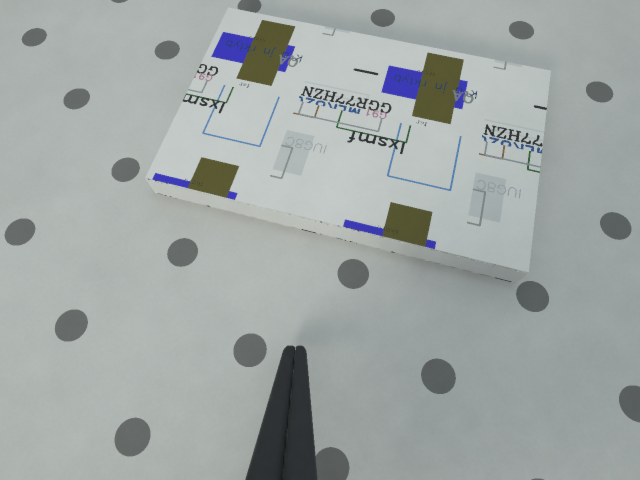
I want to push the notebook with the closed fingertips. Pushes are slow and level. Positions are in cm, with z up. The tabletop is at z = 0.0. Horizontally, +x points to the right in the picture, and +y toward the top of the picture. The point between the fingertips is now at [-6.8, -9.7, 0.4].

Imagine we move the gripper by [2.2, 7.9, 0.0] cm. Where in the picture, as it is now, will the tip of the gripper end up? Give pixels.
[357, 136]

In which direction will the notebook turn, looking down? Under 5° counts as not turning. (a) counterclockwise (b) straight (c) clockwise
b

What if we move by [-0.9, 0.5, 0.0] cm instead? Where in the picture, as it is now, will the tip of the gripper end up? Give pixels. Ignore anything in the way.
[266, 334]

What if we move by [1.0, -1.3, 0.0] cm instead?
[327, 395]
